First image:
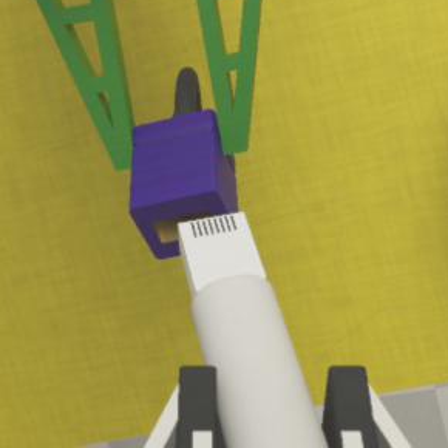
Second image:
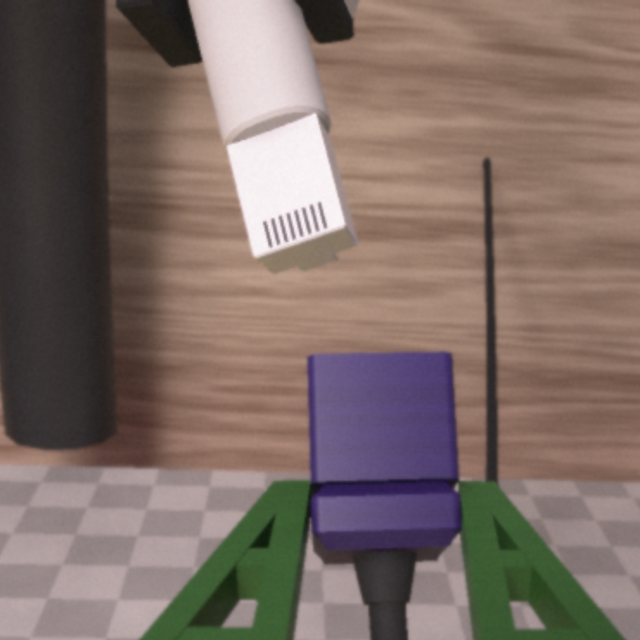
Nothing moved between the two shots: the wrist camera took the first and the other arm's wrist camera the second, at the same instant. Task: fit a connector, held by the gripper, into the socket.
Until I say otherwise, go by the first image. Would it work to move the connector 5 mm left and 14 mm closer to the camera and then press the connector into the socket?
Not yet. That move goes the wrong way. Tilt the connector's rear end 11° left and 5° farther from the camera, pivoting on its leading end. Roll it 17° counterclockwise, as seen from its rear end. Move the connector 5 mm left and 14 mm farther from the camera. Then push it straight in.
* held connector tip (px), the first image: (211, 229)
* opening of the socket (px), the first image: (185, 226)
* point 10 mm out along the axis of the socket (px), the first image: (186, 269)
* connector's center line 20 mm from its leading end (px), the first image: (239, 322)
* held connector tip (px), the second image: (307, 251)
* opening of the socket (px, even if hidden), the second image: (377, 375)
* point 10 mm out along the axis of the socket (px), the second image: (374, 303)
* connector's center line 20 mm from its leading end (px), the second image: (270, 104)
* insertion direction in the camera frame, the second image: [0.04, 0.98, -0.19]
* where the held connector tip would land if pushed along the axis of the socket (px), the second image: (310, 344)
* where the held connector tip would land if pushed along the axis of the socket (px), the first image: (209, 178)

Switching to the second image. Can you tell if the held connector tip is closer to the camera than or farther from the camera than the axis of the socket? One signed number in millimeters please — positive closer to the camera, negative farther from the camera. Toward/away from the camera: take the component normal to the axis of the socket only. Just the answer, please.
13

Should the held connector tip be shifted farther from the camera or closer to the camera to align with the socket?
farther
